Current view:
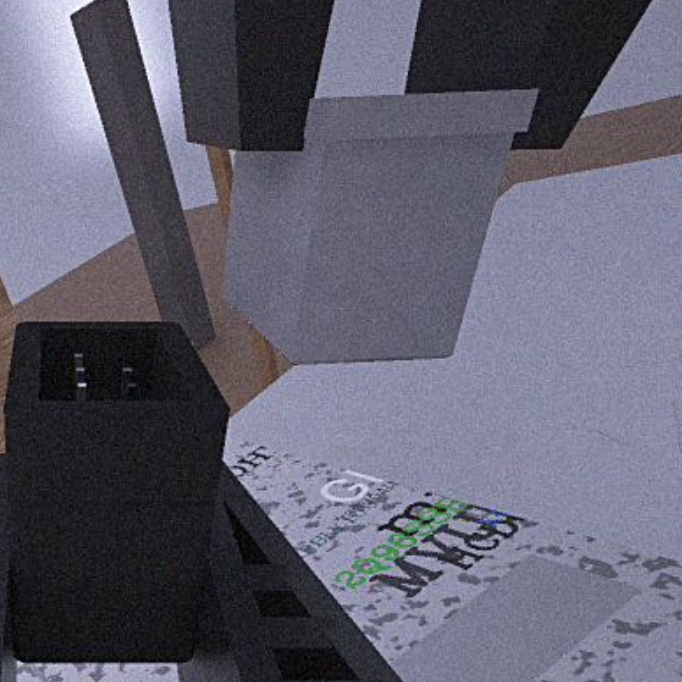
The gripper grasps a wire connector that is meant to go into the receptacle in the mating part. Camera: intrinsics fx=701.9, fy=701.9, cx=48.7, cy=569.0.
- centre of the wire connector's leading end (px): (319, 325)
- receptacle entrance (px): (106, 359)
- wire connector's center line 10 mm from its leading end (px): (343, 182)
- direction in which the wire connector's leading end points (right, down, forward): [0.04, 0.84, 0.55]
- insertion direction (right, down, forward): [0.00, 0.83, 0.55]
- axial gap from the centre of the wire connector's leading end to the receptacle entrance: 3.7 mm
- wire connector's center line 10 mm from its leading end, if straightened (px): (349, 181)
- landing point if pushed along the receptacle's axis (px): (309, 371)
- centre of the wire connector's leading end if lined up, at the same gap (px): (108, 315)
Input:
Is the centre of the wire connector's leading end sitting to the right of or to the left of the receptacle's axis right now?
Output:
right
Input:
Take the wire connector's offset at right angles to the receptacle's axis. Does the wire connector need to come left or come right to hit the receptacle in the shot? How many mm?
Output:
Left, 16.8 mm
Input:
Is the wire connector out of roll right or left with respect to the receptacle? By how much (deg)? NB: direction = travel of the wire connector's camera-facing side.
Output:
1.7° right
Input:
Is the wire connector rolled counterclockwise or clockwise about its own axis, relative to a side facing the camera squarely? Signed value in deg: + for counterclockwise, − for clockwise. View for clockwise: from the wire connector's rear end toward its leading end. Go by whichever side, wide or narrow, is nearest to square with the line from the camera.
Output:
21.8
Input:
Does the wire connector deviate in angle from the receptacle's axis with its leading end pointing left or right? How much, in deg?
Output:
2.1° right
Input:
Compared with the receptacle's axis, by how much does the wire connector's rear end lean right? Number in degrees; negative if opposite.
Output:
-2.1
